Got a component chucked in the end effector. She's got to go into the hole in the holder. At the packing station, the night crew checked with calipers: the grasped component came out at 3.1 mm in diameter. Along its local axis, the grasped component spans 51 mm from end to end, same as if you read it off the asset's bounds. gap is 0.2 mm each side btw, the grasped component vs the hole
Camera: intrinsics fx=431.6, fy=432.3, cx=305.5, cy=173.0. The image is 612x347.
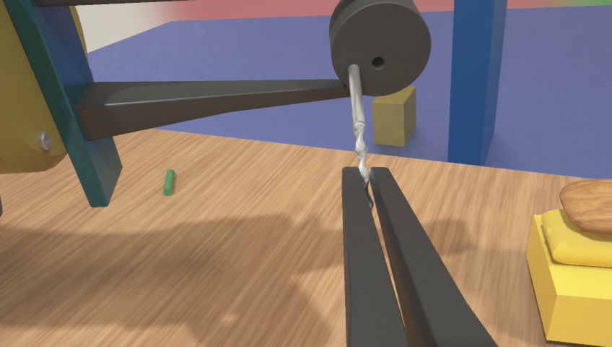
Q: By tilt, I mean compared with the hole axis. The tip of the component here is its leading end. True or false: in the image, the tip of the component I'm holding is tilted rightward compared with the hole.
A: True

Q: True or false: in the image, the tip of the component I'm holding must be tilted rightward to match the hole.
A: False

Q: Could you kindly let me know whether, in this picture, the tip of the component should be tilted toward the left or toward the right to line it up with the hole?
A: The tip should be tilted toward the left.

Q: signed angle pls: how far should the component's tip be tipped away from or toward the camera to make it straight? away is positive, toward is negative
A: +11°

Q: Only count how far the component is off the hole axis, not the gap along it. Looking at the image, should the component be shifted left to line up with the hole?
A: No
